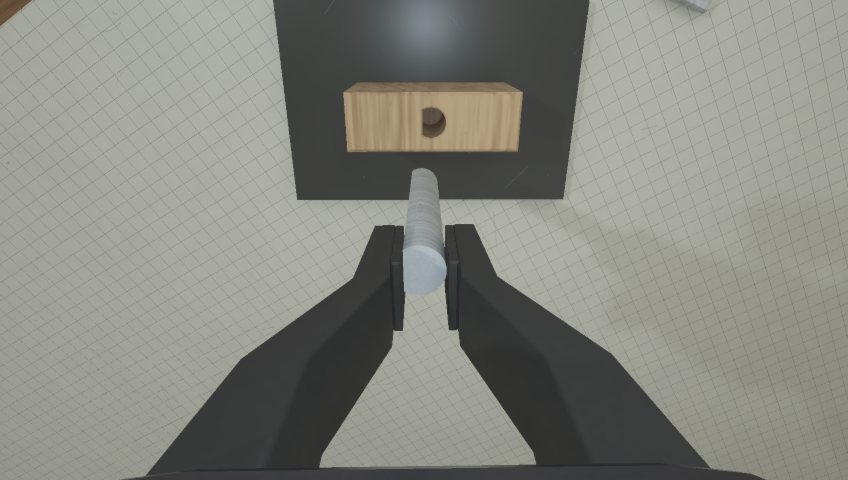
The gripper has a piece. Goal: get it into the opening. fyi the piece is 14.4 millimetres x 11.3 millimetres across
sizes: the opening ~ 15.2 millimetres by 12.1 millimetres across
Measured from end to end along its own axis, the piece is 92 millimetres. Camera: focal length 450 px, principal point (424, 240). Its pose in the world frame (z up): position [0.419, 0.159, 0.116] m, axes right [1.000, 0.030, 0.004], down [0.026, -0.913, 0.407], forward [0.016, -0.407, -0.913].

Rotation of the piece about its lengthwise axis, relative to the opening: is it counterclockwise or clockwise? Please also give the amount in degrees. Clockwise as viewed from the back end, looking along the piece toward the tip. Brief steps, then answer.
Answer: Across its tip, its midline runs from (409, 184) to (434, 183)
Matched to the opening, that would run from (409, 183) to (434, 183)
So it's rolled about 1° counterclockwise
=> Counterclockwise, 1 degree
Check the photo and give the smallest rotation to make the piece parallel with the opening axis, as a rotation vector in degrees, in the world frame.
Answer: [3, 0, 0]
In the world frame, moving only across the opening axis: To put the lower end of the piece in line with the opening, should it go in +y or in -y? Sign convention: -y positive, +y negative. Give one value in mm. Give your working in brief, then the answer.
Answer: Move right ≈ 5.0 mm, along [1.00, 0.03, 0.00]
Move down in the image ≈ -20.5 mm, along [0.03, -1.00, 0.00]
y: 5.0 × 0.03 + -20.5 × -1.0 = 20.6 mm
=> -20.6
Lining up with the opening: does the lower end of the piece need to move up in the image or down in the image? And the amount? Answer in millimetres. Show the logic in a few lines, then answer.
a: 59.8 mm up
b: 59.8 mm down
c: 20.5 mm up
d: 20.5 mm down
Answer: Tip at (421, 183), opening at (431, 123)
Gap along the axis ≈ 37.8 mm
Pushed straight in, it lands at (421, 162)
Its miss has a component of 39.6 px down in the image
Scale that way ≈ 1.93 px/mm
Offset = 39.6 / 1.93 = 20.5 mm
=> c
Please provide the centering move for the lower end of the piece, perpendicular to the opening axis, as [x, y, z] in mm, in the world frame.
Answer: [4.3, 20.7, 0.0]
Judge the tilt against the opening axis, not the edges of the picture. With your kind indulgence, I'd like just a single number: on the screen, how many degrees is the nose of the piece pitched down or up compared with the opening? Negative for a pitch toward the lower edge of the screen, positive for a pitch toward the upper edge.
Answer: -3°
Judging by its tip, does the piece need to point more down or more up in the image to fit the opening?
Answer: up
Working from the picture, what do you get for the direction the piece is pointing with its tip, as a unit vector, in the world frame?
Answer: [0.01, -0.05, -1.00]
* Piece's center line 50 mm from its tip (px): (420, 219)
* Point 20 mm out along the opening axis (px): (432, 130)
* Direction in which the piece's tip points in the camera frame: [0.00, -0.36, 0.93]
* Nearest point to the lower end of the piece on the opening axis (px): (433, 138)
